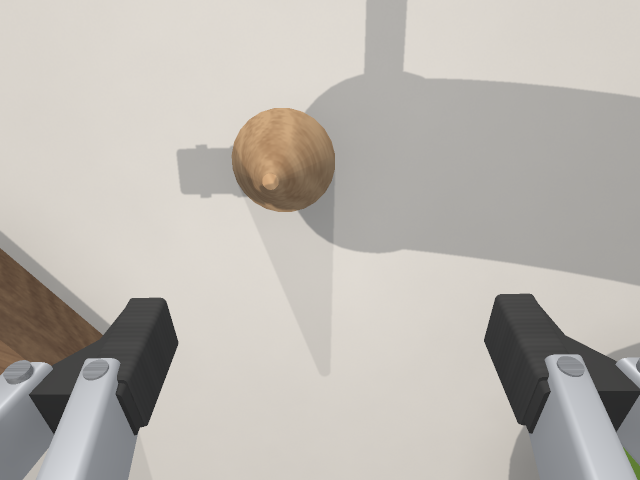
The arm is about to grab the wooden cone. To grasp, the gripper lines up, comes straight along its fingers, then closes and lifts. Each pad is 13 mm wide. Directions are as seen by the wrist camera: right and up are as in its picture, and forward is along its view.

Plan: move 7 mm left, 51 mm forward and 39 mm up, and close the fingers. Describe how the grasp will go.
It's held firmly, and lifts cleanly.
